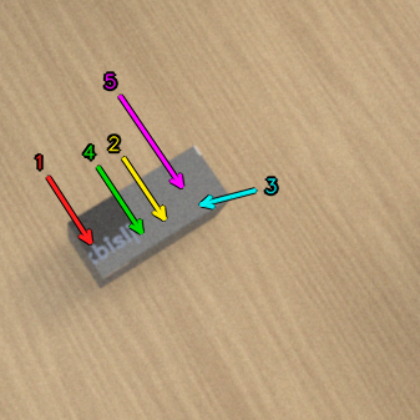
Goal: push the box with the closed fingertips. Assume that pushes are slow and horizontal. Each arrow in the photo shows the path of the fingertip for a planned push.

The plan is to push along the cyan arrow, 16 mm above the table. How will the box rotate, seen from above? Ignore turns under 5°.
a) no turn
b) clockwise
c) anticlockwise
a
